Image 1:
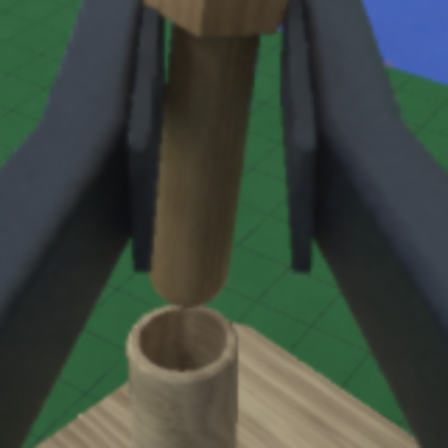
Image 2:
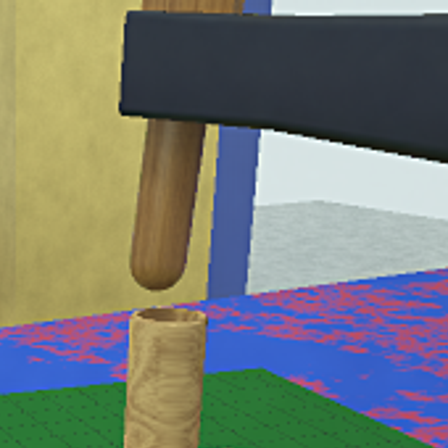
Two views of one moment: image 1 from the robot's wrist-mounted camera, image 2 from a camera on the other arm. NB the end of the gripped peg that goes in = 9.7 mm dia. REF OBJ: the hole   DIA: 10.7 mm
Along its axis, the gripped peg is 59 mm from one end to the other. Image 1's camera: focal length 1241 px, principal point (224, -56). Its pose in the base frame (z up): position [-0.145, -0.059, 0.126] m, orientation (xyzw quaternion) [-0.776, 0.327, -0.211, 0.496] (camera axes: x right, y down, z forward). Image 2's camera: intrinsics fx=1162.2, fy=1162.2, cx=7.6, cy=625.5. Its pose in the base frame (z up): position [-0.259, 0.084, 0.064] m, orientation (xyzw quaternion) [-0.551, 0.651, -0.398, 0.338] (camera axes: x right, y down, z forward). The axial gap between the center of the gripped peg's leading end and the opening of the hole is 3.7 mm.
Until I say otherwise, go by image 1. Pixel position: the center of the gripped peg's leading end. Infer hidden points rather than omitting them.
(185, 295)
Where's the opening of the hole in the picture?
(183, 339)
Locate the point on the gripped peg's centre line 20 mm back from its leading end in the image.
(200, 162)
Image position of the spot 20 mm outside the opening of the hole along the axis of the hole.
(181, 202)
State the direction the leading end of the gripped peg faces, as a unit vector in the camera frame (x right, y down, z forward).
[-0.10, 0.88, 0.46]
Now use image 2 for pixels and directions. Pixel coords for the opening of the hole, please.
(168, 315)
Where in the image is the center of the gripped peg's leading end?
(153, 290)
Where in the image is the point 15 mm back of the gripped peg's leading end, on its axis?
(166, 197)
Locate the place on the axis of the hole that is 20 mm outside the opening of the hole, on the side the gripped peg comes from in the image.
(176, 190)
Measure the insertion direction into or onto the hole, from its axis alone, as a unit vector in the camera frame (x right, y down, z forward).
[0.00, 0.89, 0.45]
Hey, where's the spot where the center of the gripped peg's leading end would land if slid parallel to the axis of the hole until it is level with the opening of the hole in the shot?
(152, 312)
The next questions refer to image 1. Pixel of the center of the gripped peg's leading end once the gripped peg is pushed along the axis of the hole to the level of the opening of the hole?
(185, 319)
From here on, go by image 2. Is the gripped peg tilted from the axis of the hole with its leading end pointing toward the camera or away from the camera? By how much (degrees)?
4° toward
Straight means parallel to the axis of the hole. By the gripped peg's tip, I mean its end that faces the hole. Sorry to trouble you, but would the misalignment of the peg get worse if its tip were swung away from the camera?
No
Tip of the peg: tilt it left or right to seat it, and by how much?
Right by 5°
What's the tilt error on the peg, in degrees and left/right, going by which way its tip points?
5° left
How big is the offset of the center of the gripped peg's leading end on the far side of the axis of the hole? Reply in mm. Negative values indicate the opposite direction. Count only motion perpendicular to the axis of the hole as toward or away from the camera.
+1.9
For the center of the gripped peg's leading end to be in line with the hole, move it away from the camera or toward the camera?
Toward
